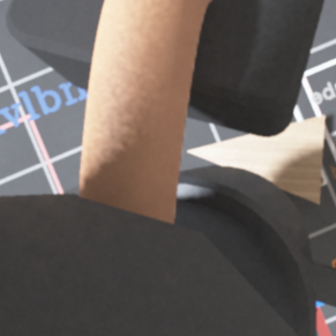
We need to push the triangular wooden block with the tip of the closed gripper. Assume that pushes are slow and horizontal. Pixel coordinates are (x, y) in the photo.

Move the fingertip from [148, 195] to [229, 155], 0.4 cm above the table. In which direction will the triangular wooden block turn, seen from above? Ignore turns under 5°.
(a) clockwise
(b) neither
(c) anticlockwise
a
